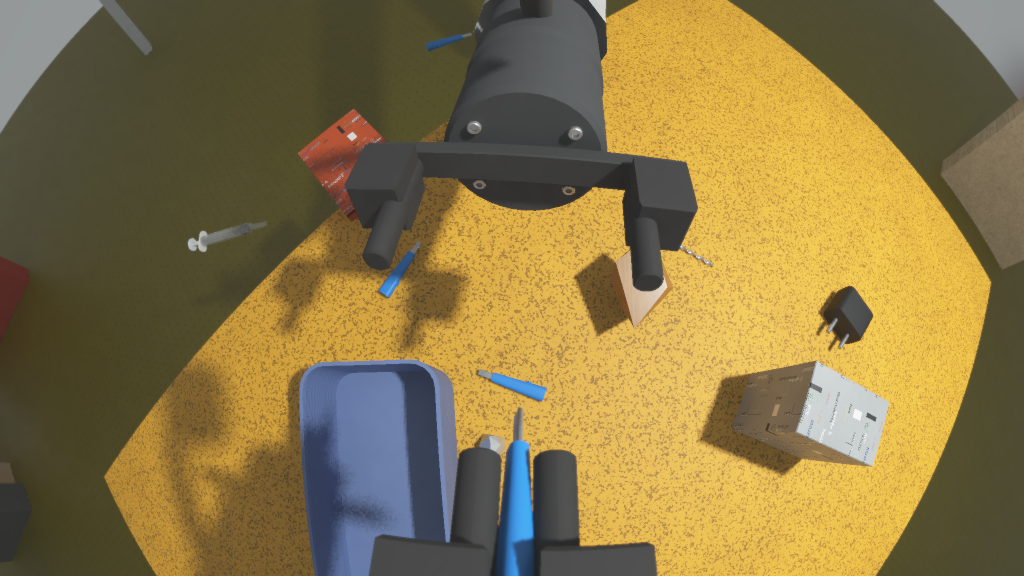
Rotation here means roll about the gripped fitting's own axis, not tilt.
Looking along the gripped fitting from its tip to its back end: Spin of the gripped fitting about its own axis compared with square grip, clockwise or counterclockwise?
counterclockwise
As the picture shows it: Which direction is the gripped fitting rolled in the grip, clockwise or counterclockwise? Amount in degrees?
clockwise, 16°
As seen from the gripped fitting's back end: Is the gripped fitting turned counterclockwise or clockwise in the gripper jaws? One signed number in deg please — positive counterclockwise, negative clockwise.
-16
